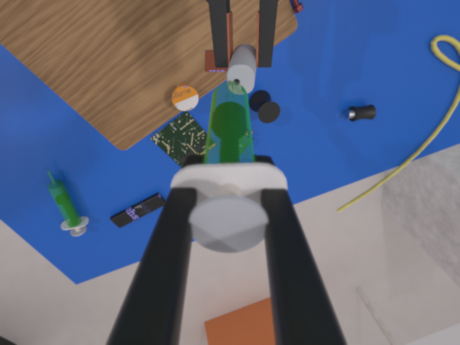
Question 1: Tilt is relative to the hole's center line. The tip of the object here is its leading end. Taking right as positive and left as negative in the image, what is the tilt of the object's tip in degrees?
-5°
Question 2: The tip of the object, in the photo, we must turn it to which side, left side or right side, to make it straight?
right
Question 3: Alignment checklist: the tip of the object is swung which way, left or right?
left
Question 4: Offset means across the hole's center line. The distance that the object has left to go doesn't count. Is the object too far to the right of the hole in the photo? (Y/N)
N
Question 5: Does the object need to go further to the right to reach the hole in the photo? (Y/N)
Y
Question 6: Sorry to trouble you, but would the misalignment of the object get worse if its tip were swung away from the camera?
Yes
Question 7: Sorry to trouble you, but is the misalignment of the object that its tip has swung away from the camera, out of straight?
Yes
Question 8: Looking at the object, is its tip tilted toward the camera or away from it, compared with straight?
away
